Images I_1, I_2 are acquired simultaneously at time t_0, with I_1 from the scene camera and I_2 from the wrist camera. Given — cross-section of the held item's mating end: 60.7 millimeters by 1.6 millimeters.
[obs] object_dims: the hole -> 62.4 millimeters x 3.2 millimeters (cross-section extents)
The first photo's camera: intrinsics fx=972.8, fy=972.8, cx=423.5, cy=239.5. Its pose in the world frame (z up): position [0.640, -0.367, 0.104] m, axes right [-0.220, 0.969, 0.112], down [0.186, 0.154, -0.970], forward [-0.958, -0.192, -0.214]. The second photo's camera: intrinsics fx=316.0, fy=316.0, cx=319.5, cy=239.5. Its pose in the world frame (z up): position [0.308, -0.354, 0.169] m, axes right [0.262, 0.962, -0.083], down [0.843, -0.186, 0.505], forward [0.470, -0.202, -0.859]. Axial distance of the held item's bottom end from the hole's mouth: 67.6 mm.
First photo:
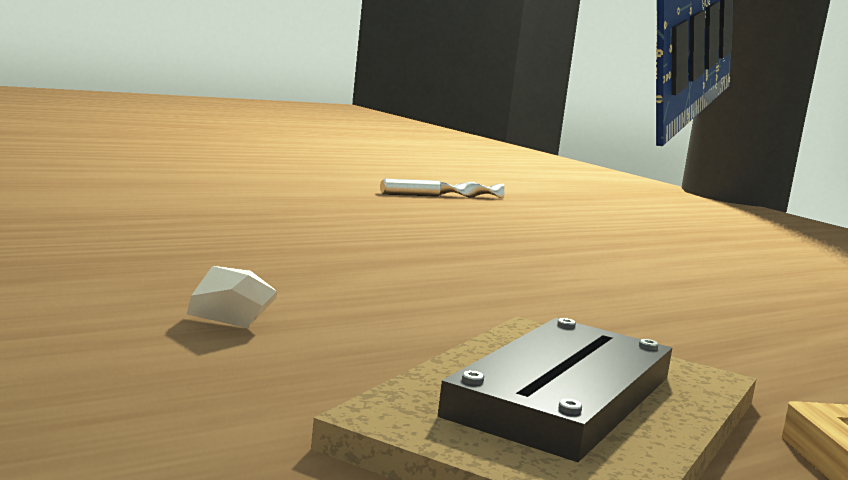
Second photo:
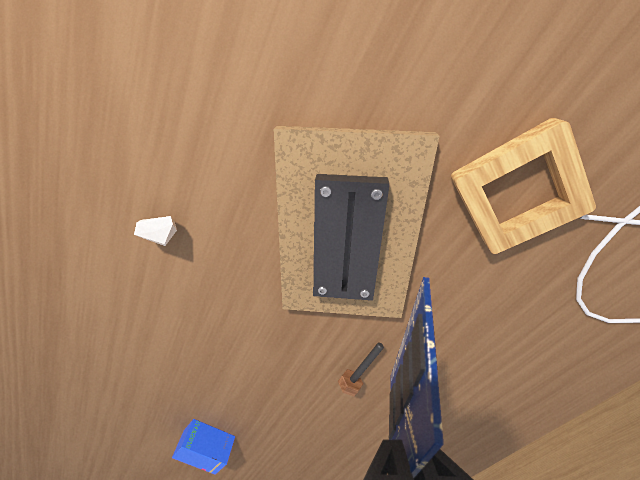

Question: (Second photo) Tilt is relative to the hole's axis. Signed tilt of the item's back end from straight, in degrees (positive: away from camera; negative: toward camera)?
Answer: +11°

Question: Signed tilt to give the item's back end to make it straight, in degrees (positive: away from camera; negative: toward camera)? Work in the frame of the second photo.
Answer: -11°

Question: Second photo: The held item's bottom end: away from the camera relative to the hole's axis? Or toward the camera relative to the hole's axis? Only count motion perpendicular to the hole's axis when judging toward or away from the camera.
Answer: toward

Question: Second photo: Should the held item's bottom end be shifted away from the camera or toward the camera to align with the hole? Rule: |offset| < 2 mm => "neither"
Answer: away

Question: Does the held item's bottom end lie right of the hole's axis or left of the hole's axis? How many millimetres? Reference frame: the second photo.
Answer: right, 20.8 mm

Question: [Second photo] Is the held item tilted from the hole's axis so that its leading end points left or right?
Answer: right
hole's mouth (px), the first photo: (569, 362)
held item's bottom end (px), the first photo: (696, 113)
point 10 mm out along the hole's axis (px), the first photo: (574, 326)
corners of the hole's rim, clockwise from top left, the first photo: (515, 393), (602, 335), (613, 337), (527, 397)
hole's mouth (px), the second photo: (347, 246)
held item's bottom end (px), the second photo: (406, 335)
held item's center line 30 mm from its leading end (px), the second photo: (407, 434)
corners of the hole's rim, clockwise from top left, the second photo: (348, 191), (355, 192), (346, 291), (341, 291)
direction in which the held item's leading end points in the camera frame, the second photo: [0.18, -0.67, 0.72]
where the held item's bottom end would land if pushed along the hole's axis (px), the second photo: (386, 236)
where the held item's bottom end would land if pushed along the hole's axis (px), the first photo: (651, 375)
